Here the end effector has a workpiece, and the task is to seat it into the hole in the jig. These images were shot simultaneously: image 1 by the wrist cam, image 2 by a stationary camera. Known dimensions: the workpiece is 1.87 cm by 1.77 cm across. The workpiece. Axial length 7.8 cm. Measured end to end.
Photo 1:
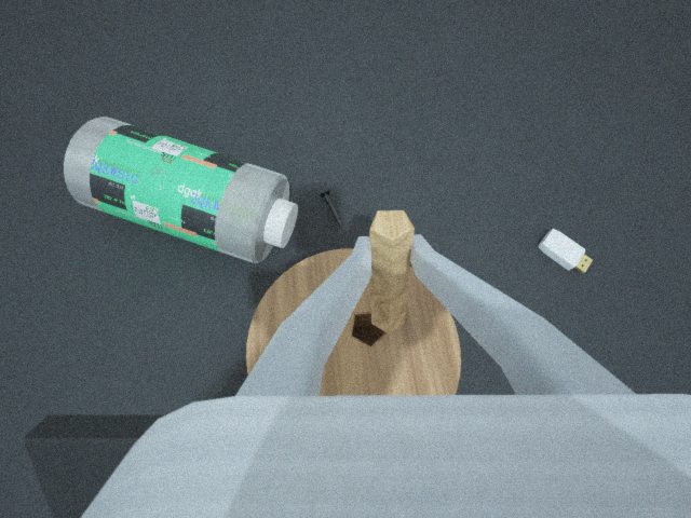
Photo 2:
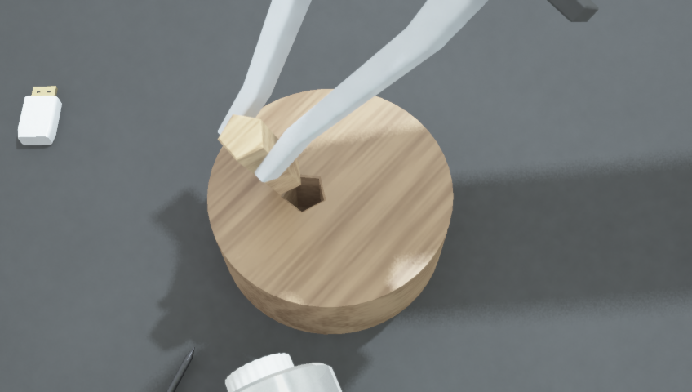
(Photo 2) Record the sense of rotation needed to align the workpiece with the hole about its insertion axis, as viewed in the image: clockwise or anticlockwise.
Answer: anticlockwise

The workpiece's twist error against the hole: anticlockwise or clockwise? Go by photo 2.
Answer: The twist error is clockwise.

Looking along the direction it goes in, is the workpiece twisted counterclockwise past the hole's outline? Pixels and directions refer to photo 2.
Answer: No.

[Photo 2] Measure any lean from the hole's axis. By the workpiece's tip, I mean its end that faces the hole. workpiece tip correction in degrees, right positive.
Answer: -9.7

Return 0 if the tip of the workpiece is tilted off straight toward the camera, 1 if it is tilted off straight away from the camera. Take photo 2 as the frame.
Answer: 1

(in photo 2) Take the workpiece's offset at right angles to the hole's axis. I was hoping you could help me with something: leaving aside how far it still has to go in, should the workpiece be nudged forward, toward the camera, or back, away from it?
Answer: forward

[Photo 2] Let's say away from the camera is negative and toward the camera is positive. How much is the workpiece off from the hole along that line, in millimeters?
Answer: -6.8 mm

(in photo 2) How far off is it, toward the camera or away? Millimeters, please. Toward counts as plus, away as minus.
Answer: -6.8 mm

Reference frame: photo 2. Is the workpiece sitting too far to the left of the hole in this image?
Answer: Yes

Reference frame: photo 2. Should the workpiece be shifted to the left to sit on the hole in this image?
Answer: No

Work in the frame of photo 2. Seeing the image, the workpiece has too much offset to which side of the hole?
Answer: The left
